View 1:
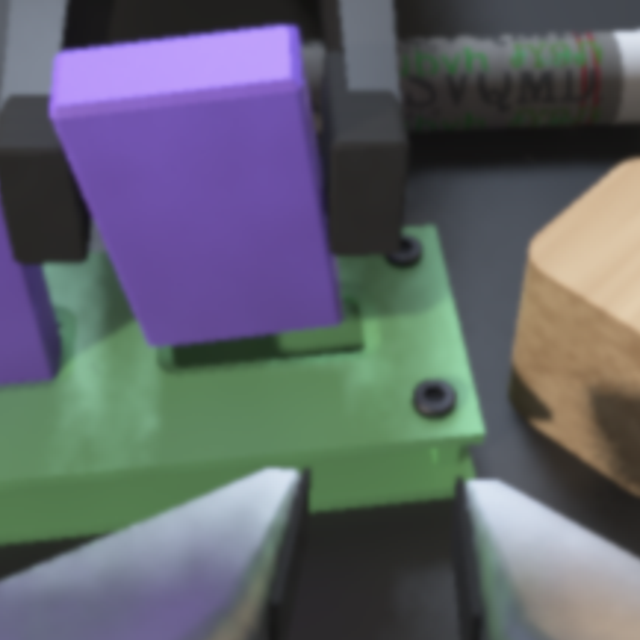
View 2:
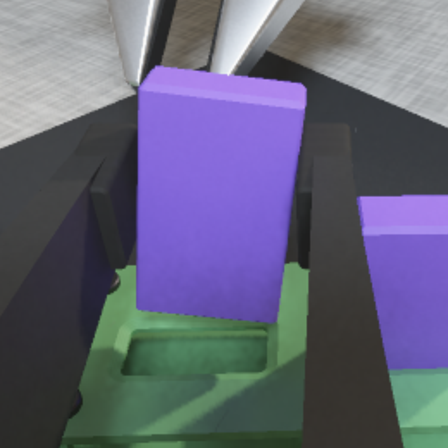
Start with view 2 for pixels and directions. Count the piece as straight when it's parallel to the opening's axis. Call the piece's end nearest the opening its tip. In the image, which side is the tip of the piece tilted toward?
Left
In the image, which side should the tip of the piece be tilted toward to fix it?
Right
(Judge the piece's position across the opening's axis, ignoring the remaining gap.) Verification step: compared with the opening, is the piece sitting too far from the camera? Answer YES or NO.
YES
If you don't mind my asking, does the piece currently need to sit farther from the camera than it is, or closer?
closer
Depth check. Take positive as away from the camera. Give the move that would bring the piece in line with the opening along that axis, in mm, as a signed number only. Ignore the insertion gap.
-3
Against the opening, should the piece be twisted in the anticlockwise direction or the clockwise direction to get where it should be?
anticlockwise
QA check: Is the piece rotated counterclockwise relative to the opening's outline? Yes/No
No
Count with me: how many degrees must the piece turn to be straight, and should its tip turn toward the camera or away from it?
5 degrees, away from the camera.
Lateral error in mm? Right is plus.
3 mm
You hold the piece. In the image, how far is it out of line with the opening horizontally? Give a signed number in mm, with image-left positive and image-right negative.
-3 mm
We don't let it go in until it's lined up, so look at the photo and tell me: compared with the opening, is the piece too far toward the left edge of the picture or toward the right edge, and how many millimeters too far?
Toward the right edge, 3 mm
